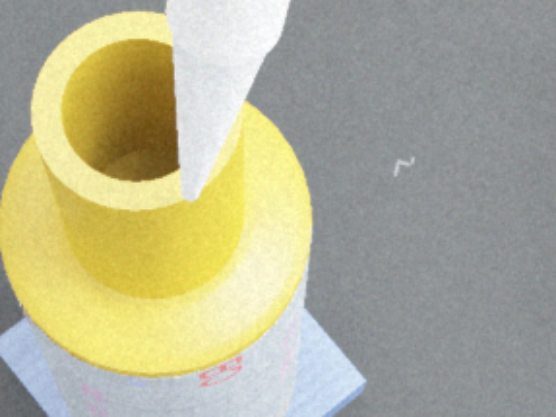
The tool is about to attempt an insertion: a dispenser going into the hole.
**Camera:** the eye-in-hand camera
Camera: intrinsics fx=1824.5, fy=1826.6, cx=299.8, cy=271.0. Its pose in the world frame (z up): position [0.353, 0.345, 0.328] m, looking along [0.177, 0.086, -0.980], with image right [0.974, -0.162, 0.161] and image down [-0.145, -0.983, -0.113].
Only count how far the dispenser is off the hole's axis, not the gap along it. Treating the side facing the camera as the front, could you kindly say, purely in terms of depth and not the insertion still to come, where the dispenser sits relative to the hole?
In front of it
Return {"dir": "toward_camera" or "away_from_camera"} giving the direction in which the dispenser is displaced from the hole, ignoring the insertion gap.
{"dir": "toward_camera"}
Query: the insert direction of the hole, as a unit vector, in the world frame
[0.10, -0.18, -0.98]
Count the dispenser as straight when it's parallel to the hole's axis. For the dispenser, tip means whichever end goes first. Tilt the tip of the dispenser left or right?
Right
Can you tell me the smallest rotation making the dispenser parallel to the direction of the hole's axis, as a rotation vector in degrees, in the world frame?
[6, -7, 2]
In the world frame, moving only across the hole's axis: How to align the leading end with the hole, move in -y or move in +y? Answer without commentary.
+y
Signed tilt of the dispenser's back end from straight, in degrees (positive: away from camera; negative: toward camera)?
+6°
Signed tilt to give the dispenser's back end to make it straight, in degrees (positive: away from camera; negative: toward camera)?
-6°
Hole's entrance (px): (137, 109)
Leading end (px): (190, 193)
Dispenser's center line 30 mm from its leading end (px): (216, 56)
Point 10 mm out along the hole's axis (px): (132, 75)
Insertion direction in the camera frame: [-0.03, 0.28, 0.96]
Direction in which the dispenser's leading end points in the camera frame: [-0.14, 0.39, 0.91]
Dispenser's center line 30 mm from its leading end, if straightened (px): (180, 90)
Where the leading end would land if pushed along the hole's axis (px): (191, 204)
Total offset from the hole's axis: 1.28 cm
